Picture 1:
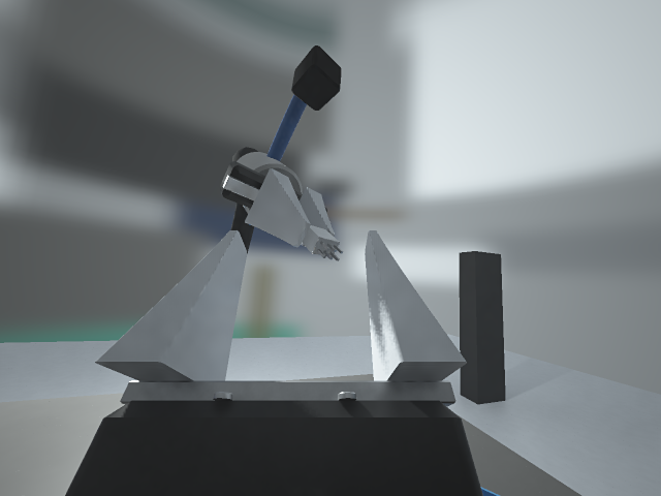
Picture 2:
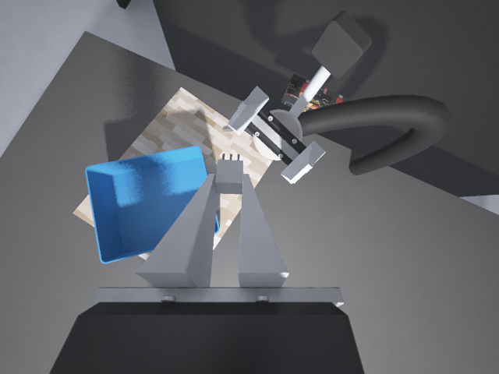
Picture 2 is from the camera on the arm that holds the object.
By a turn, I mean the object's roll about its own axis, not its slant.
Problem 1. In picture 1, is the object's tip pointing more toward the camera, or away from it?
toward

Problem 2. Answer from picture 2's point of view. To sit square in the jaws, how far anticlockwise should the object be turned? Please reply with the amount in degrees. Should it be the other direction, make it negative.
5

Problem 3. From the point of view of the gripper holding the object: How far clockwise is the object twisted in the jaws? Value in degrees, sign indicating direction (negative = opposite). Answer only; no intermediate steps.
5

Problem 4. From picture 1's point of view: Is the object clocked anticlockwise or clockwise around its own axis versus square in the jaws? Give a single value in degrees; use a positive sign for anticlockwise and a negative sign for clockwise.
5
